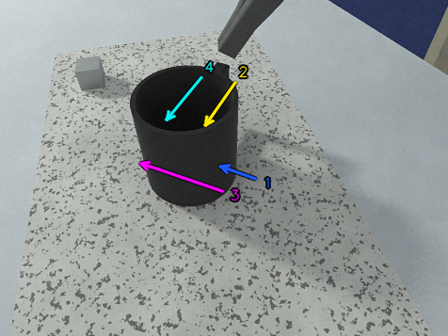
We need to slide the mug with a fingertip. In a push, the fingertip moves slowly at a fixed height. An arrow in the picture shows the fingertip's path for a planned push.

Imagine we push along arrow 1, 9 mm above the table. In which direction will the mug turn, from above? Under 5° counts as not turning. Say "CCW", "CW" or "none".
none
